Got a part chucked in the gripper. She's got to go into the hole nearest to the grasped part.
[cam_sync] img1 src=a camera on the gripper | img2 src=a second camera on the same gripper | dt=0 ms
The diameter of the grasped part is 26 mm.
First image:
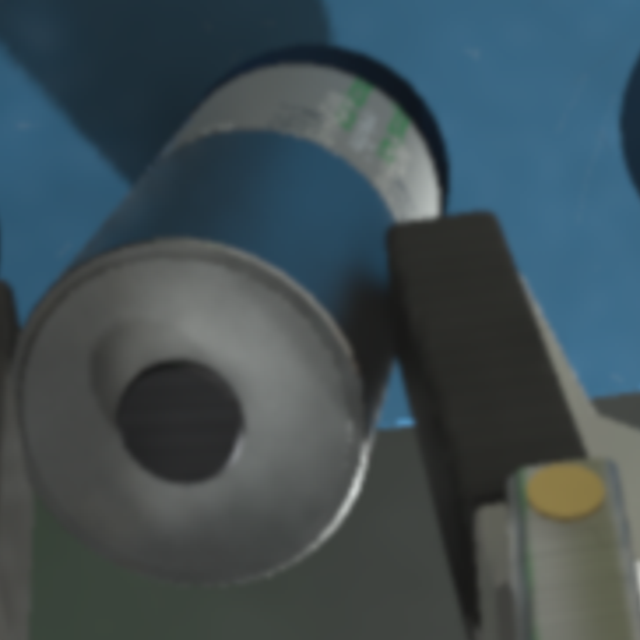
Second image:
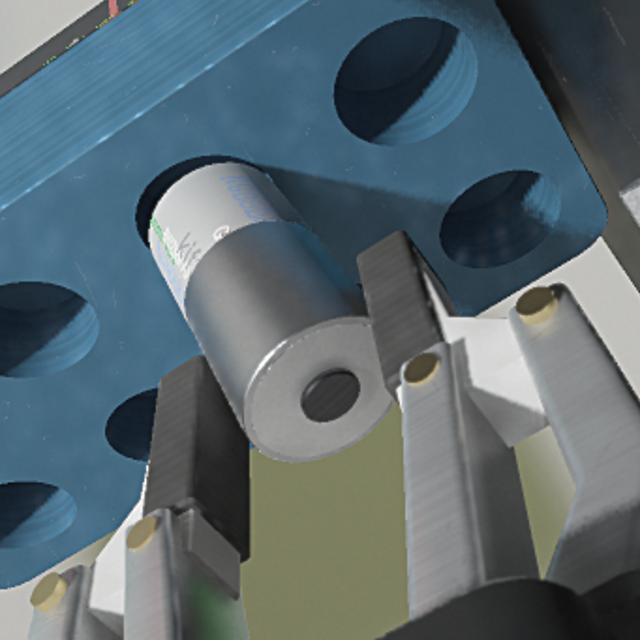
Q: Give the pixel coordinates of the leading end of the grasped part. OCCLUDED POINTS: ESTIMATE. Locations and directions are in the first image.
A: [302, 196]
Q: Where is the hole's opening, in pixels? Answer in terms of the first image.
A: [311, 182]
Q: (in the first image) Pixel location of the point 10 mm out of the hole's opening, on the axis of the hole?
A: [319, 208]
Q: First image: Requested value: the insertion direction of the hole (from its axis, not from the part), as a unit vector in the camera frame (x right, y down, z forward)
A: [-0.06, -0.16, 0.99]
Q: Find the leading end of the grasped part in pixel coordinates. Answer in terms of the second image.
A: [217, 224]
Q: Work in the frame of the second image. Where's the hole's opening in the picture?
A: [208, 213]
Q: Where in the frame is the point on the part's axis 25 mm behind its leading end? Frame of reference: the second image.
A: [265, 297]
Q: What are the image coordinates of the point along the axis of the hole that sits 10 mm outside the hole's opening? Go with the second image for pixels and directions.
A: [216, 248]
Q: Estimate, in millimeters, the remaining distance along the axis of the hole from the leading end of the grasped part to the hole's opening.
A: 4.4 mm
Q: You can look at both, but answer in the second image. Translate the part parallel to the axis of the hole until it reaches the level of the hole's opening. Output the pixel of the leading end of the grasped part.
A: [214, 209]
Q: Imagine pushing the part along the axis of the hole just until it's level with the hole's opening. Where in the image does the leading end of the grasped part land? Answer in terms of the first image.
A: [299, 185]
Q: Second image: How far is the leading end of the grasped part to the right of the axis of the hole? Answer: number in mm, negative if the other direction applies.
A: 1.1
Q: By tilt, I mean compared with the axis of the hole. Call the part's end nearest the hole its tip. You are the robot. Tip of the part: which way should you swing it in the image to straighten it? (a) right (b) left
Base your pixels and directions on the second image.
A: a
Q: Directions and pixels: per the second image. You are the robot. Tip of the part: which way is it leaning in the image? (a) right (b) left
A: b
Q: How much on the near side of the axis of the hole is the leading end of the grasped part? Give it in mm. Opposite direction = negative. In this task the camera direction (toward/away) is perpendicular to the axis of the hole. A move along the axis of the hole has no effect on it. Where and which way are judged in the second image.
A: 0.6
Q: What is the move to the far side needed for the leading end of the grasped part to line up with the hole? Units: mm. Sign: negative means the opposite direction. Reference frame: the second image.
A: 0.6
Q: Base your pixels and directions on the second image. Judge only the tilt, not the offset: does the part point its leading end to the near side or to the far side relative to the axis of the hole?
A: far side
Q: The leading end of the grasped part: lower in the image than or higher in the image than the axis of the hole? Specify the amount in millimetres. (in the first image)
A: 0.2 mm lower
